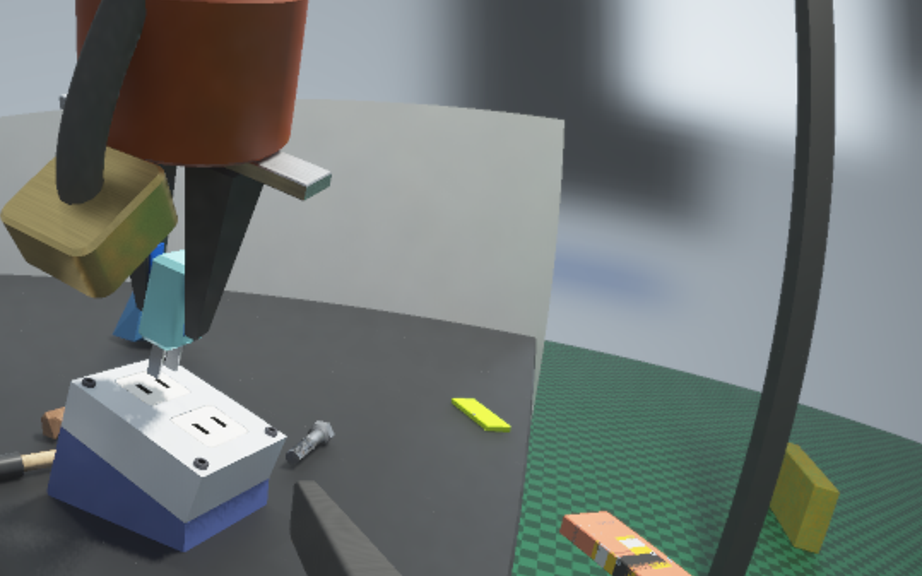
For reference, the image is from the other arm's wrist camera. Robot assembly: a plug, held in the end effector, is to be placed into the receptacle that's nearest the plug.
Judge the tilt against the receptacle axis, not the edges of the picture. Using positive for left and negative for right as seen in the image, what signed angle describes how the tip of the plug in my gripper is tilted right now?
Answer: -3°

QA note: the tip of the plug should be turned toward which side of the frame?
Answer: Left

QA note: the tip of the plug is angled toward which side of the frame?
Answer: Right

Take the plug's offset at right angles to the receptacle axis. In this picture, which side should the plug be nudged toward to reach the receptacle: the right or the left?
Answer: It should be nudged toward the left.

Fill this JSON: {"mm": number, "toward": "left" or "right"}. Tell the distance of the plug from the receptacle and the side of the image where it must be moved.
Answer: {"mm": 1.9, "toward": "left"}

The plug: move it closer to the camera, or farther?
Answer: Farther

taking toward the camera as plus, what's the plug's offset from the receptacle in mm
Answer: +3.7 mm
